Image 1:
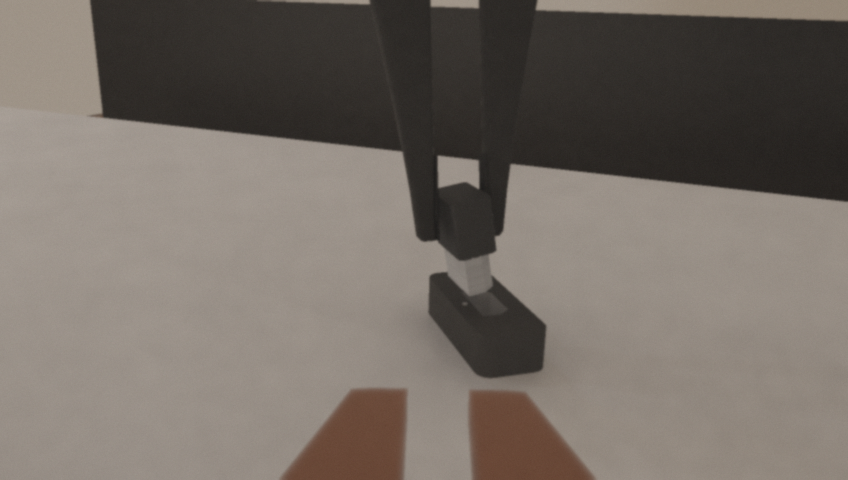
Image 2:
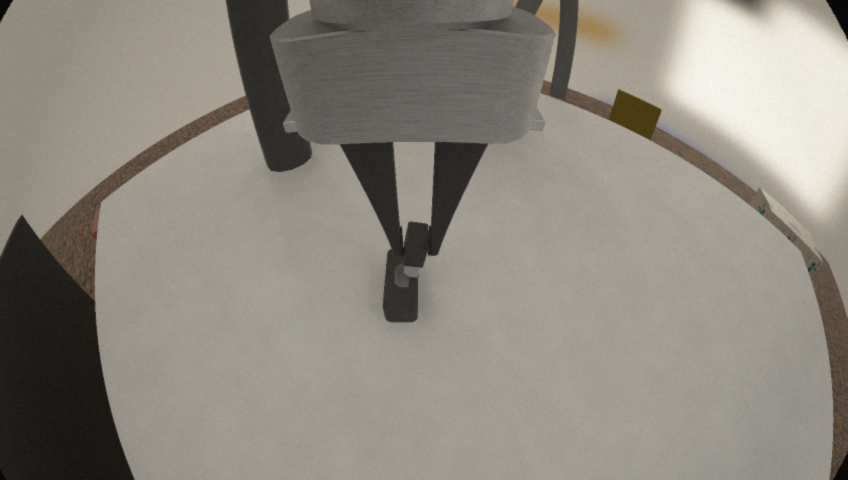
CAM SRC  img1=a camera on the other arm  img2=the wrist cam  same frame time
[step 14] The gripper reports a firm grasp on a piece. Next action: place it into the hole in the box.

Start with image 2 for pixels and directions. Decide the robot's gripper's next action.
Swing the piece's top 9.7 degrees left and 2.8 degrees away from the camera, pivoting on its bottom. Shift the piece 7.4 mm left and 2.1 mm toward the camera. Then slide it straight in.
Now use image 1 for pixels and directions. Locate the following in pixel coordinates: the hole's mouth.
(485, 302)
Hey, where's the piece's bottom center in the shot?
(471, 282)
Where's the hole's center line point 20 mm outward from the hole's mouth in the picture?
(488, 253)
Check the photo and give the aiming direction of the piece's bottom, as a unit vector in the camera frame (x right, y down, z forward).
[0.15, 0.93, 0.33]
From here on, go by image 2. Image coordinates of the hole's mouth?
(401, 275)
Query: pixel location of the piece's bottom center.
(410, 264)
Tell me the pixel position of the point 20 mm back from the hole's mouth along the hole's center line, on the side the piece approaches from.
(400, 259)
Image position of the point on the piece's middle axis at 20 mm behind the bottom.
(414, 249)
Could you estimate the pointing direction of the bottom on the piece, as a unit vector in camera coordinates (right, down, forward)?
[-0.17, 0.64, 0.75]
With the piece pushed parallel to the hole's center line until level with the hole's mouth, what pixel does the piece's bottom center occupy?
(410, 272)
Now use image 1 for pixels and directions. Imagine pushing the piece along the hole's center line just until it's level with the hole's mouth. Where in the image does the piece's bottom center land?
(470, 306)
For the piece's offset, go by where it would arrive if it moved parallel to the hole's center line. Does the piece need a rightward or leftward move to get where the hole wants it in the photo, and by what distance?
Rightward, 5.7 mm
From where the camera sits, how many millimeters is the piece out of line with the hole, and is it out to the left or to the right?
5.7 mm, to the left
